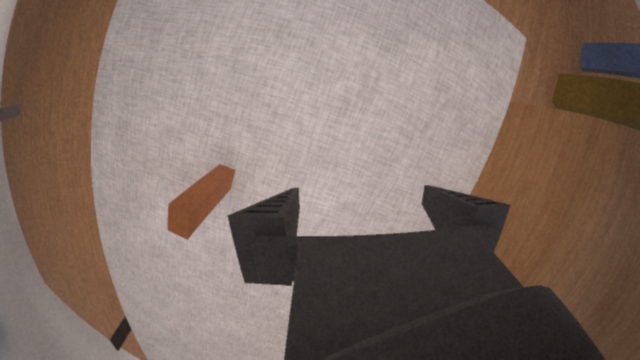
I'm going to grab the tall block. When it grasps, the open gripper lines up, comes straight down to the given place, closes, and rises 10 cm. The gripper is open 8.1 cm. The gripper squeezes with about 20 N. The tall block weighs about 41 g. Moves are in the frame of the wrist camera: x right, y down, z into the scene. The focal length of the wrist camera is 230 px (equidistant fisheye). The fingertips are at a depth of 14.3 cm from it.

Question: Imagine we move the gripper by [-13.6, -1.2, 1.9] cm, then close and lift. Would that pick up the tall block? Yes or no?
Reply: No

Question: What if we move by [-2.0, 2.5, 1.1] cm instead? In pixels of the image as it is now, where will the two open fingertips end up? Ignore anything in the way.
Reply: [271, 231] and [388, 229]

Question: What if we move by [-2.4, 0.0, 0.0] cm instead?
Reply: [261, 197] and [389, 195]

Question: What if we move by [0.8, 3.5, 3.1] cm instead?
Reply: [313, 239] and [413, 234]

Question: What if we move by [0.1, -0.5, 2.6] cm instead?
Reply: [304, 188] and [410, 186]
